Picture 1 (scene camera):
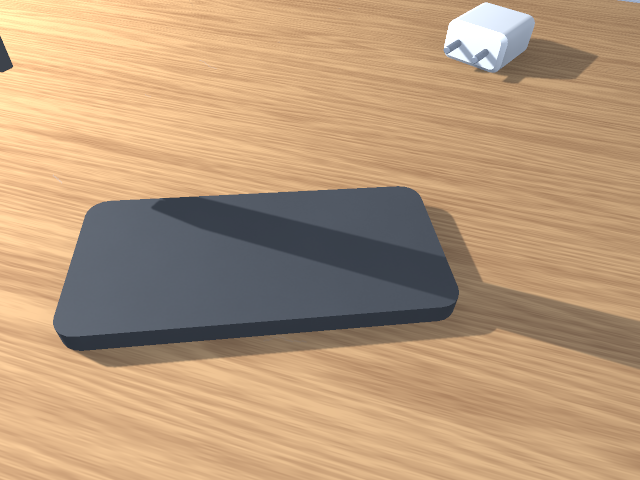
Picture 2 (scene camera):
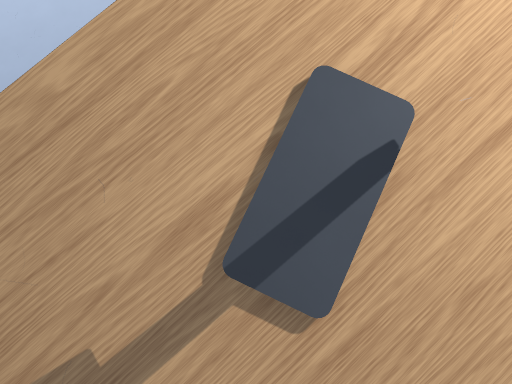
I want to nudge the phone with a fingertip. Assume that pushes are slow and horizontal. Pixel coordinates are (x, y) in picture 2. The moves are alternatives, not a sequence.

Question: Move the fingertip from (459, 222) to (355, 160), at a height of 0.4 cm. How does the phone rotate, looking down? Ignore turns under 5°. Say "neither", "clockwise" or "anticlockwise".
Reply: anticlockwise

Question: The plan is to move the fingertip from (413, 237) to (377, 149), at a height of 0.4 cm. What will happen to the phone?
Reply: It slides, and turns counterclockwise by about 15° (seen from above).

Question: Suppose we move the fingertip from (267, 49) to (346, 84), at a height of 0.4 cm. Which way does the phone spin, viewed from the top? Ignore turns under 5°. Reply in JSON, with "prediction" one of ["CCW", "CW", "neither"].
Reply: {"prediction": "CW"}

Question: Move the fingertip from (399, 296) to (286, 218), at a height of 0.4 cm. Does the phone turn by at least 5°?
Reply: Yes

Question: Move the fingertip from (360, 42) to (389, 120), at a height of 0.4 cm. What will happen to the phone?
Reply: It slides, and turns clockwise by about 15° (seen from above).

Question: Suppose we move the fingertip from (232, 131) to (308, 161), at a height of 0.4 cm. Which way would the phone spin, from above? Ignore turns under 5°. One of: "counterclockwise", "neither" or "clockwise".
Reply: clockwise

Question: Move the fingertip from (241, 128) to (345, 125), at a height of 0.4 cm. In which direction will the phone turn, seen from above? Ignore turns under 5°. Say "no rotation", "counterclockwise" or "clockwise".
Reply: clockwise
